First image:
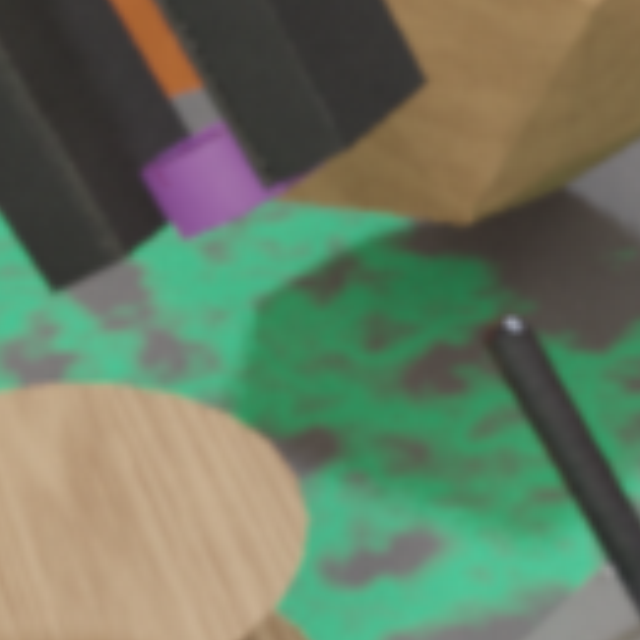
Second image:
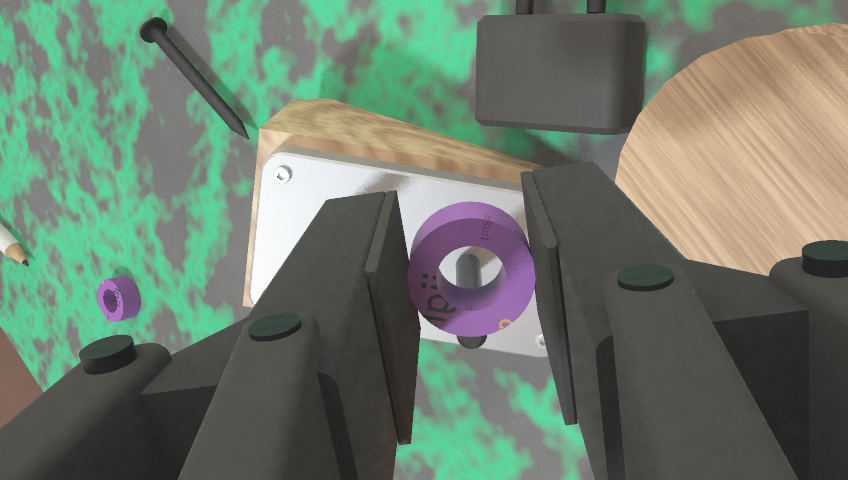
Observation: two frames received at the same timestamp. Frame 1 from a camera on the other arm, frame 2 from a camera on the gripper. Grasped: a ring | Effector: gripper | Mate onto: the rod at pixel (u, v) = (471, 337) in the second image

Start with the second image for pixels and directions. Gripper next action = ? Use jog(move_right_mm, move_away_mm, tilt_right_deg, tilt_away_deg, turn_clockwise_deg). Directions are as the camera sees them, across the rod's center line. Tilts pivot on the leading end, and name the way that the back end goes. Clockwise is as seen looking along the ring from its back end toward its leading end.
jog(-0.4, 27.9, 0, 0, 0)
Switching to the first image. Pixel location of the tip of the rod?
[499, 321]
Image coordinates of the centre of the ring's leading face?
[256, 198]
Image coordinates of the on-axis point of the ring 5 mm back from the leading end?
[233, 157]
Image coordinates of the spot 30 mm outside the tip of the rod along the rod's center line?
[372, 99]
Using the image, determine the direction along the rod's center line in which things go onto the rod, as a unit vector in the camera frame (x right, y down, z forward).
[0.48, 0.86, 0.19]
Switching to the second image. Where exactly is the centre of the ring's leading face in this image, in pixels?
[470, 258]
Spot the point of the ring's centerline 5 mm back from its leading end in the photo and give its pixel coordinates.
[470, 270]
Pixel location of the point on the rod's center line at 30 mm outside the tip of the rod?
[476, 419]
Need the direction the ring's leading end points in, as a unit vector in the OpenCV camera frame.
[0.03, -0.33, 0.94]
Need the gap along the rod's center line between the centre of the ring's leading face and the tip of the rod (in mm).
29.1
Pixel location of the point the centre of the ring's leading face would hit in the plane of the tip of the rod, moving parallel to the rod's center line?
[466, 204]
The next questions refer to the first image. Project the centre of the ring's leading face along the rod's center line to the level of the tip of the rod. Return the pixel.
[391, 427]
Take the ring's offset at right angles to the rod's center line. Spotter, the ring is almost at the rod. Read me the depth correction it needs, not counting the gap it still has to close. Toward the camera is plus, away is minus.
-22.5 mm
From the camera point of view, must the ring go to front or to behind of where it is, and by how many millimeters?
To behind, 22.5 mm
